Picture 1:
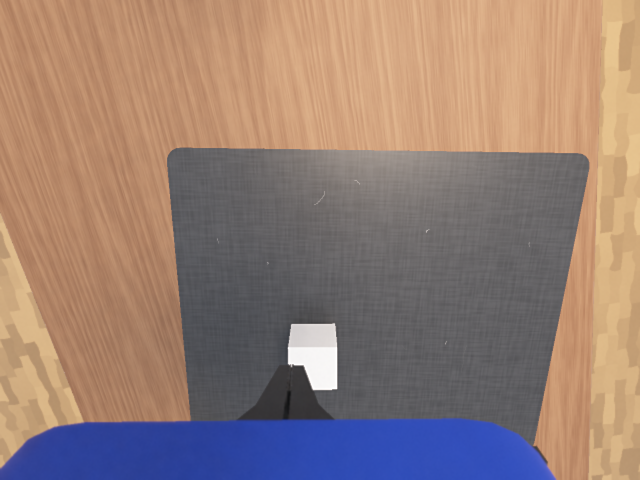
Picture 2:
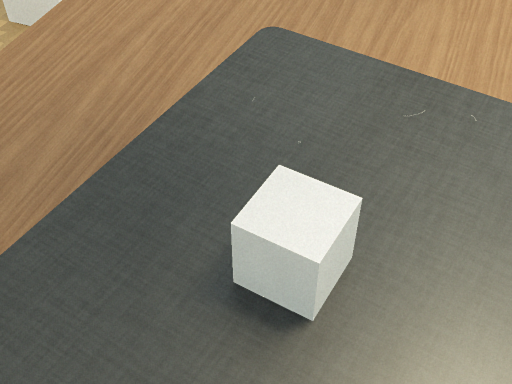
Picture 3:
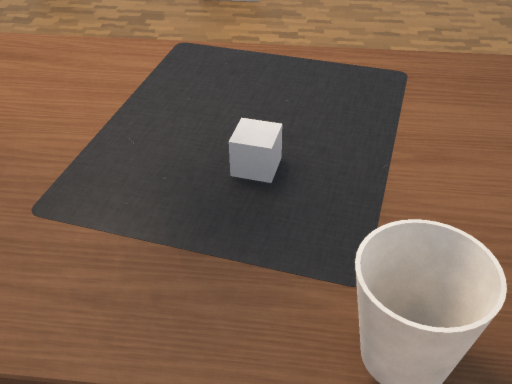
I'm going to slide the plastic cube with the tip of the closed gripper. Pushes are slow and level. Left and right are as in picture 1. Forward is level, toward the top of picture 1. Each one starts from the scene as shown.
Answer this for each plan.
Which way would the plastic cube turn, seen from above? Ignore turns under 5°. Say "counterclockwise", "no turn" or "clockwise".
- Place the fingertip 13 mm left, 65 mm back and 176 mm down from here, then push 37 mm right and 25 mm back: clockwise
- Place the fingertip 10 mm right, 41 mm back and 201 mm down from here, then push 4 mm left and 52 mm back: no turn
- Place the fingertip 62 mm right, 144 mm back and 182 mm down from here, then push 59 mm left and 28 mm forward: clockwise
